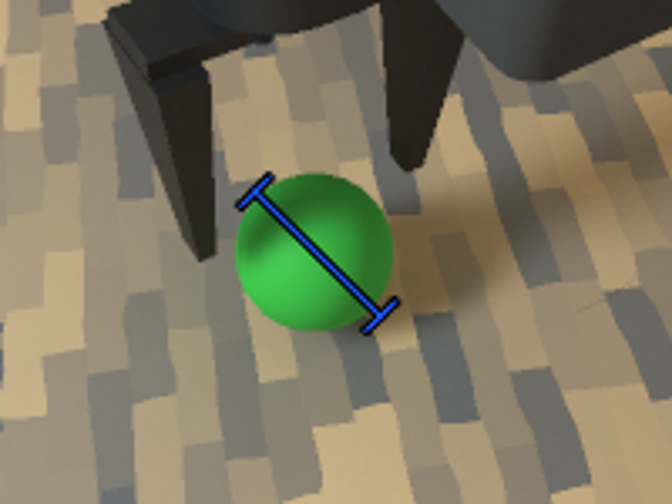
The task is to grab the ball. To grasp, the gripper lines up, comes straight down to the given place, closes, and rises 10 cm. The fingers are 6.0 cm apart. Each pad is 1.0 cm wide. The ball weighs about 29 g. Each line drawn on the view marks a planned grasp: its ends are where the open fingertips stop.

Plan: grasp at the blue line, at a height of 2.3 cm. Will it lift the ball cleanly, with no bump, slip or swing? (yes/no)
yes
